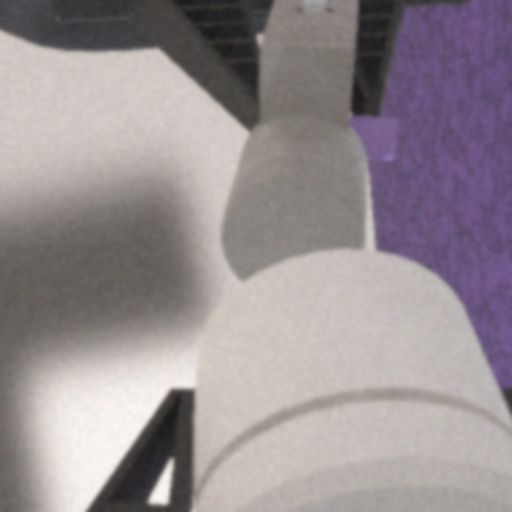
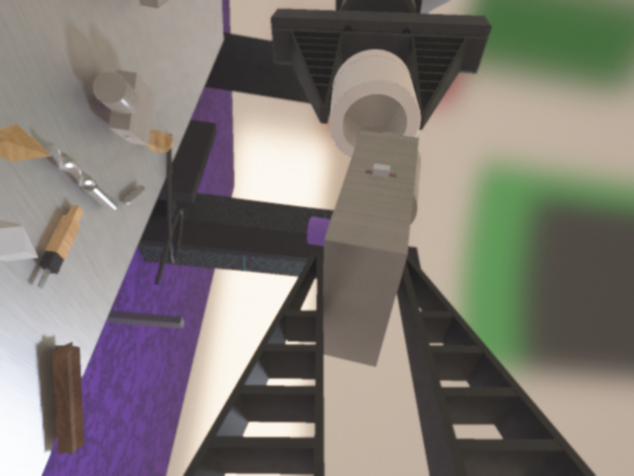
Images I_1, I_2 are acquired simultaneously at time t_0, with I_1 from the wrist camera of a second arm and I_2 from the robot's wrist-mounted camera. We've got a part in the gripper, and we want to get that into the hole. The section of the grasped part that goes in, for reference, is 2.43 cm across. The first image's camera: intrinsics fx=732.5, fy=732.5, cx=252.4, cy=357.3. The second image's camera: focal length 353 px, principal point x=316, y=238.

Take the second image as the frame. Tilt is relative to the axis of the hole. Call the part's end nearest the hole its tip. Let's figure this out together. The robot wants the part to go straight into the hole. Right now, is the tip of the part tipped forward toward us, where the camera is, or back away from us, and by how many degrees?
Back away from us, 3 degrees.
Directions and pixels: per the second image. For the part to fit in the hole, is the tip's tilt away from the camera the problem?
Yes
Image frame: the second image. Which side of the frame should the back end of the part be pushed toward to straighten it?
Right
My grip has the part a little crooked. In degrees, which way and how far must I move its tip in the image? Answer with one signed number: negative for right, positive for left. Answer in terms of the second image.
10°
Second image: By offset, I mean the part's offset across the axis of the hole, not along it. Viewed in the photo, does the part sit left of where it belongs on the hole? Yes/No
No
